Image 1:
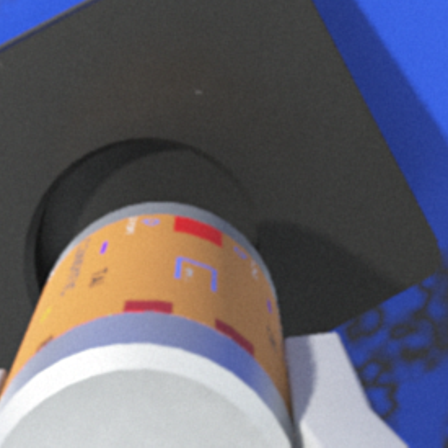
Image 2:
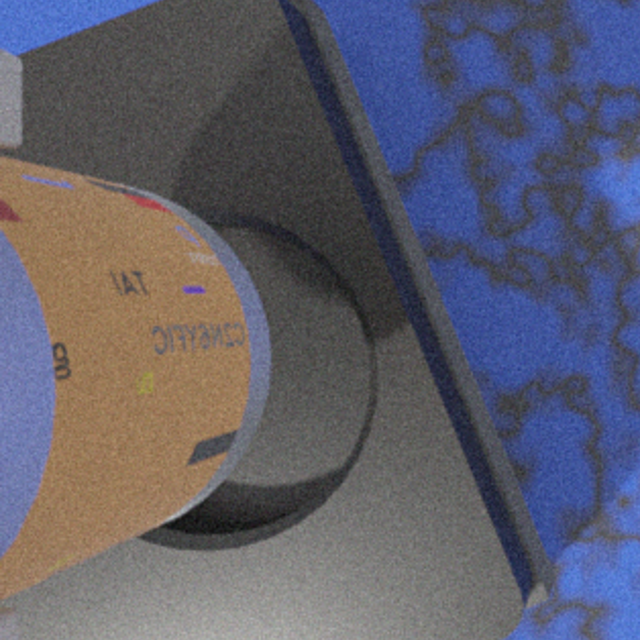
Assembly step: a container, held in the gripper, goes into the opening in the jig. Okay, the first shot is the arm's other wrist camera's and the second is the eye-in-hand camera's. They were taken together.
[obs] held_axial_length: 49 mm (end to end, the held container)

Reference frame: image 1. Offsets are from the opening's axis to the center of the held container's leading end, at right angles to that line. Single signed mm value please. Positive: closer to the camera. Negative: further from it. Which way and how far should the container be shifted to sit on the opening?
-1.9

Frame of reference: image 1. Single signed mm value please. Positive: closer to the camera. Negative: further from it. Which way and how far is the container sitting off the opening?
1.9

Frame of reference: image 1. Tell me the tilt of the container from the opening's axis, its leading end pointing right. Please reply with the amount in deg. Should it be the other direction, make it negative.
0

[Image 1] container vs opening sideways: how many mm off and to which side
4.8 mm, right

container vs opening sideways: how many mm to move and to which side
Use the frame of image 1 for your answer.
4.8 mm, left
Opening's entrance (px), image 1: (146, 260)
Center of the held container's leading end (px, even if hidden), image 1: (160, 315)
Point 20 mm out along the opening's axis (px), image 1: (137, 310)
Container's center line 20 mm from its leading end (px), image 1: (152, 382)
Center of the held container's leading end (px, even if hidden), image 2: (100, 359)
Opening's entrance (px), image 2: (206, 380)
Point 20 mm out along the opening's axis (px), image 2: (124, 394)
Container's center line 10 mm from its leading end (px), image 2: (42, 365)
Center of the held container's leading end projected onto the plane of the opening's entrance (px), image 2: (202, 349)
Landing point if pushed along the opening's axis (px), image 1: (168, 255)
